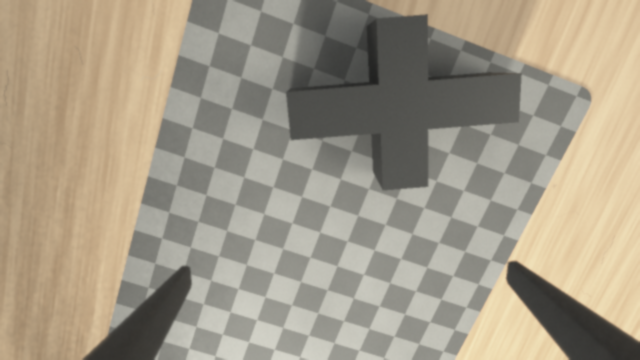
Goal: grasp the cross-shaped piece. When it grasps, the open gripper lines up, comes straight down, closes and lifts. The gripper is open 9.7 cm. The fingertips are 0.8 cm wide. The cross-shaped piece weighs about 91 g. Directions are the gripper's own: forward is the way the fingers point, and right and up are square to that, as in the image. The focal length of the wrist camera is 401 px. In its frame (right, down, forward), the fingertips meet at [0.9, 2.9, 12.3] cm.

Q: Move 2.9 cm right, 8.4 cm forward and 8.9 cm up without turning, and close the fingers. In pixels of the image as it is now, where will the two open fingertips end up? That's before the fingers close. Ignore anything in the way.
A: [292, 1] and [507, 0]

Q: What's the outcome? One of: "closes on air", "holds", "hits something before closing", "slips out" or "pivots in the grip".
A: closes on air

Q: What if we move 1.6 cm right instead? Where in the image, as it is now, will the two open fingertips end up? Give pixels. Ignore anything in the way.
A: [243, 274] and [557, 269]

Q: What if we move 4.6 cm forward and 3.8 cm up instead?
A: [216, 128] and [464, 125]

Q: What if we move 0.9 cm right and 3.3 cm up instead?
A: [210, 170] and [550, 166]

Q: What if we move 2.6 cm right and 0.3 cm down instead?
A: [277, 283] and [589, 278]

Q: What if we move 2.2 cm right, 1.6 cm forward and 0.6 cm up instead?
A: [268, 234] and [551, 230]

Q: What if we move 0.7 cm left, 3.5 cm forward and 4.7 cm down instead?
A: [211, 333] and [440, 329]
